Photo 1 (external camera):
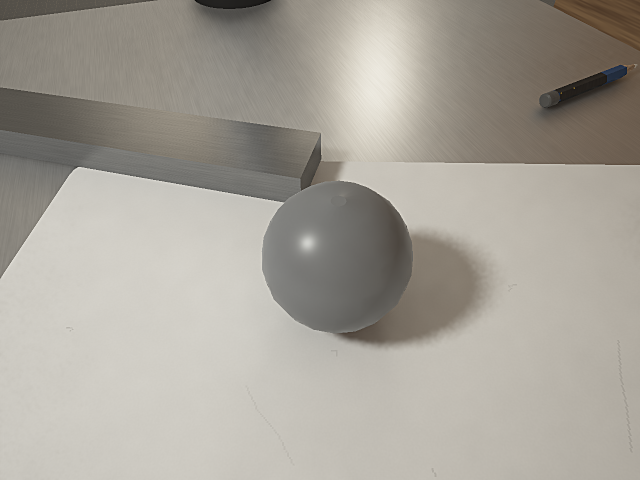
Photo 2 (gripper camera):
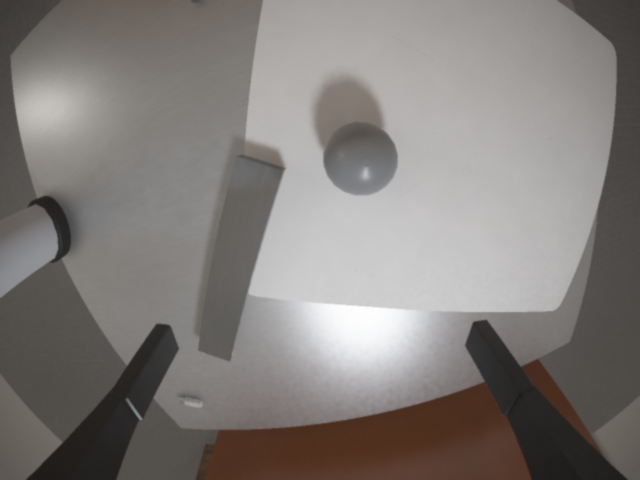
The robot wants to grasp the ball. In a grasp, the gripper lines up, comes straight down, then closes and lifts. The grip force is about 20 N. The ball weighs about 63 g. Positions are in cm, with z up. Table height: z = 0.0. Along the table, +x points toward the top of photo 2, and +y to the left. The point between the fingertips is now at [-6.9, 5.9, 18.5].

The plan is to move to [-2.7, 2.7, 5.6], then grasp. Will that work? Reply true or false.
false

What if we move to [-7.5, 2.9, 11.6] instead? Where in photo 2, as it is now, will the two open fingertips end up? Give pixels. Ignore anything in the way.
[283, 263] and [458, 259]

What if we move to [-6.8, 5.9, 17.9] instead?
[181, 324] and [461, 321]

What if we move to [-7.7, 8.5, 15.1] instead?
[162, 299] and [376, 302]

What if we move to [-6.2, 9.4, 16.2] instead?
[128, 282] and [363, 286]

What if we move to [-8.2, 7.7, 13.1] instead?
[193, 286] and [384, 287]

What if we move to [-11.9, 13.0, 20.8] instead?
[75, 418] and [266, 468]

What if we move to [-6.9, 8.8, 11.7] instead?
[181, 253] and [361, 252]
